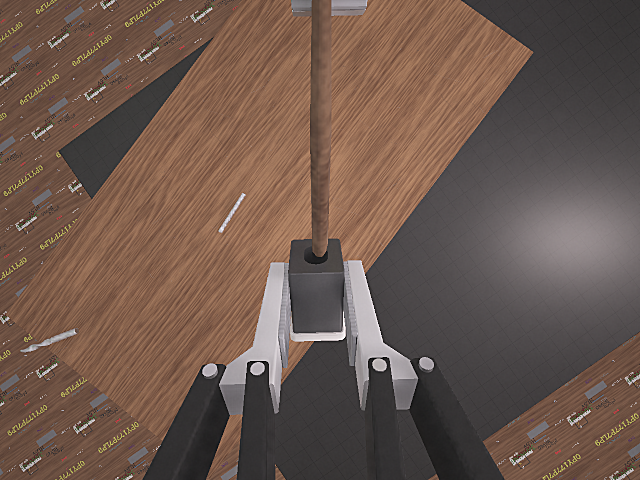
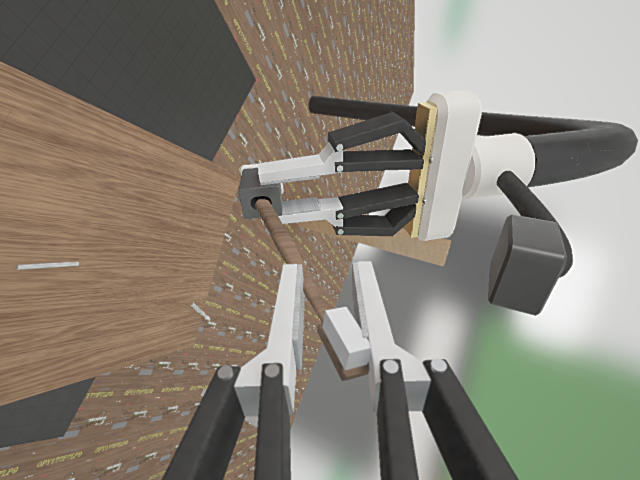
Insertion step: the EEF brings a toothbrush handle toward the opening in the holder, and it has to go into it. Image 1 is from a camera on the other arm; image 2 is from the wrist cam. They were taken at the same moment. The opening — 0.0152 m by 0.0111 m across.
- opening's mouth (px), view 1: [315, 254]
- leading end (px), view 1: [320, 252]
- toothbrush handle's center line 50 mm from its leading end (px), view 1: [320, 157]
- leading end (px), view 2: [261, 201]
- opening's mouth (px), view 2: [261, 203]
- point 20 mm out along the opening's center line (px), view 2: [260, 217]
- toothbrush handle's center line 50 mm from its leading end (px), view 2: [281, 237]
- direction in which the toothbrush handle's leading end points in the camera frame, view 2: [-0.37, -0.51, 0.77]
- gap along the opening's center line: 1.7 mm
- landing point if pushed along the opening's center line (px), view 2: [261, 200]
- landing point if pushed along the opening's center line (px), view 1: [320, 255]
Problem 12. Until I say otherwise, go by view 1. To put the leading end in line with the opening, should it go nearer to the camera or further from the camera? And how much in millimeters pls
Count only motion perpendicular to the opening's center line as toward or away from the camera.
further, 0.5 mm
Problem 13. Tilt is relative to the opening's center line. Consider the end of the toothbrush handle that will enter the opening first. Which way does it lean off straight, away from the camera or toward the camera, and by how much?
Away from the camera, 15.2°
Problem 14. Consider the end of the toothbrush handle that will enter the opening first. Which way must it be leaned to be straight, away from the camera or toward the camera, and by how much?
Toward the camera, 15.2°
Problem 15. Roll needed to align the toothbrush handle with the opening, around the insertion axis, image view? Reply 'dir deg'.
ccw 11.3
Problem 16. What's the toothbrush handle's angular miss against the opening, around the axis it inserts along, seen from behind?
11.3 degrees clockwise
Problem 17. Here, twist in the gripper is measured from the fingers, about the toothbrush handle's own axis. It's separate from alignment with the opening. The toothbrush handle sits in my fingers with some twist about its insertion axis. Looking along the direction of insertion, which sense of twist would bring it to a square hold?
Counterclockwise
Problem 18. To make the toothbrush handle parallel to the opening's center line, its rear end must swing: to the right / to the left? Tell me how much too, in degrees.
left, 0.8°
